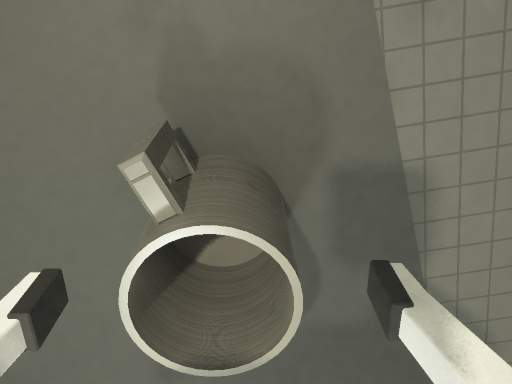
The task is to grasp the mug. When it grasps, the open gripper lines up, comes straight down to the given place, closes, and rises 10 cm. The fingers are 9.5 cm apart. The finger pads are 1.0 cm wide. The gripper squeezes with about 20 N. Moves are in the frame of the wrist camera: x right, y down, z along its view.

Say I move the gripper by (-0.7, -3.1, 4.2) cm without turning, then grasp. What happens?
It's held firmly, and lifts cleanly.

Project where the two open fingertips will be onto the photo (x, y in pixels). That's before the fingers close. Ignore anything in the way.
(94, 186) and (325, 180)

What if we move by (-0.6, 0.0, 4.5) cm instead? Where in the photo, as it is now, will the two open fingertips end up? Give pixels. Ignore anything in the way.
(99, 261) and (326, 255)

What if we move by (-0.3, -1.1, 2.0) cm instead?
(81, 242) and (345, 236)

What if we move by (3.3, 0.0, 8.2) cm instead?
(202, 249) and (389, 244)

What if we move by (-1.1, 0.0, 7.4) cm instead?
(111, 251) and (306, 246)

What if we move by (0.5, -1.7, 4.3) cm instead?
(124, 222) and (352, 216)

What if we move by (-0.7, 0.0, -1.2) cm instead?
(21, 294) and (354, 285)
